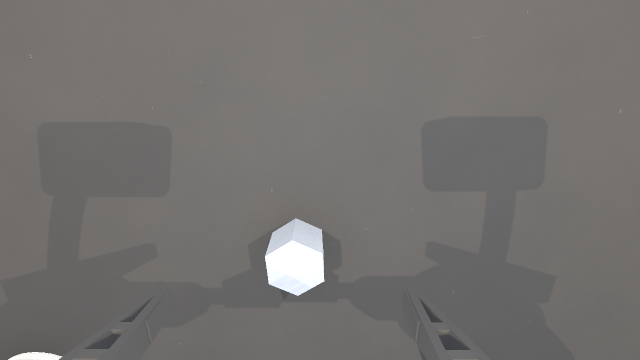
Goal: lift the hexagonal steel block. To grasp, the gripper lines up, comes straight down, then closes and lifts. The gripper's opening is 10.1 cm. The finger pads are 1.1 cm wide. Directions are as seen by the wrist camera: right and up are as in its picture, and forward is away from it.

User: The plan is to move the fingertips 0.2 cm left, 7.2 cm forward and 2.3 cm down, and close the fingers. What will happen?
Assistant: A finger catches its edge, and pushes it aside.

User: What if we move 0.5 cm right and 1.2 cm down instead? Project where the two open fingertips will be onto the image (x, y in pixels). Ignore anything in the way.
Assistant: (185, 324) and (414, 324)

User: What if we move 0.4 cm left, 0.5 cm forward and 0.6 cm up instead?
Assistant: (171, 279) and (391, 280)

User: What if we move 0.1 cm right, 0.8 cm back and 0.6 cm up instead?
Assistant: (166, 291) and (410, 292)

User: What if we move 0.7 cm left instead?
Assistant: (158, 296) and (387, 297)

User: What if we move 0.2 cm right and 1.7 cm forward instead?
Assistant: (196, 282) and (397, 283)

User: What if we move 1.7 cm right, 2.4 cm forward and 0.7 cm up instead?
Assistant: (229, 265) and (421, 266)

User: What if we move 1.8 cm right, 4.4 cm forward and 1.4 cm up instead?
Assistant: (241, 243) and (411, 243)
